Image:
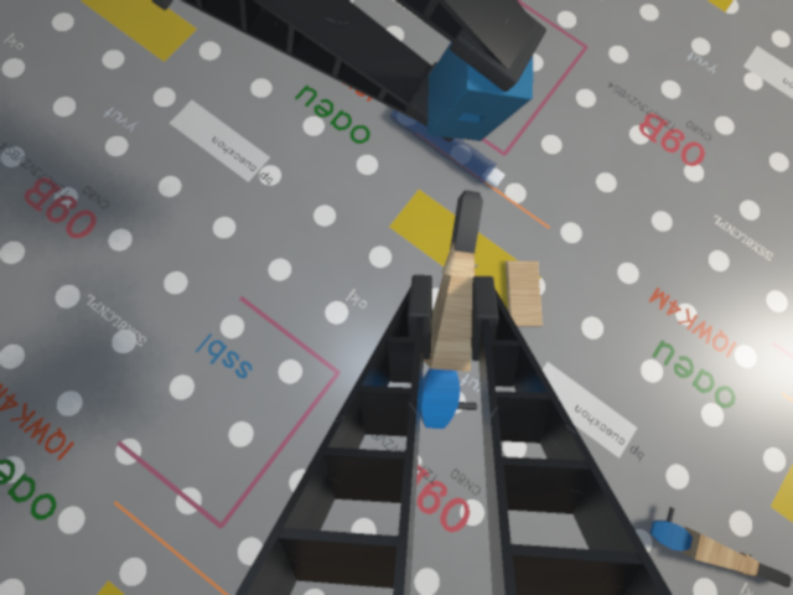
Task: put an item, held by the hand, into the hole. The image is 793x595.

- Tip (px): (471, 191)
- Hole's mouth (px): (471, 118)
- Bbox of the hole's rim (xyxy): [457, 112, 486, 122]
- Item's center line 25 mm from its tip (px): (458, 277)
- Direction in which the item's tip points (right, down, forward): [0.14, -0.98, -0.11]
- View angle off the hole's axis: 67°
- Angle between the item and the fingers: 58°
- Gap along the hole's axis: 20.0 mm
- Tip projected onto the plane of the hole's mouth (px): (472, 123)
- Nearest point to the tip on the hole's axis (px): (470, 188)

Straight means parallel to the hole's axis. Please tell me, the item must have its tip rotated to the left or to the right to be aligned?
To the left.

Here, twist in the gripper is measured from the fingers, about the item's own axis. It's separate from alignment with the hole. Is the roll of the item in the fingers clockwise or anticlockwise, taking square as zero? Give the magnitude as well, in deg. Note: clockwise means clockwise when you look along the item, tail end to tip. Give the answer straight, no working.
20° clockwise

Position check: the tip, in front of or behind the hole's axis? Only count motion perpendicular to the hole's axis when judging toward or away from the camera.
Behind

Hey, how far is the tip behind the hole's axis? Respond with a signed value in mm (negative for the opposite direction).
3.6

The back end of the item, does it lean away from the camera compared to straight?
Yes

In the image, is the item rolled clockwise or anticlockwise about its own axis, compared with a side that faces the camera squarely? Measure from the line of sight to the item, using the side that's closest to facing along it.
Clockwise
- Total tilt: 11°
